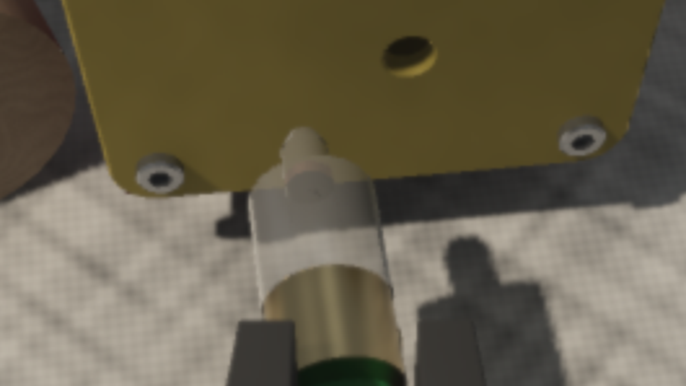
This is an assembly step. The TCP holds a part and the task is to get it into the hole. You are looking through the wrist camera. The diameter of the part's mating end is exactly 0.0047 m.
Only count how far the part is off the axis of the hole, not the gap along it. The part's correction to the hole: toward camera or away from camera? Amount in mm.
Toward camera, 2.6 mm.

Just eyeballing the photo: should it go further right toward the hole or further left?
It should go further right.

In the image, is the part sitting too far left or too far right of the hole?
Left

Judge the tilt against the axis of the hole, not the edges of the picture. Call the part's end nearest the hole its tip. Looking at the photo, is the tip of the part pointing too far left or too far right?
It's pointing too far left.

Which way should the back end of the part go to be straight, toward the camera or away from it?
Away from the camera, by 3°.
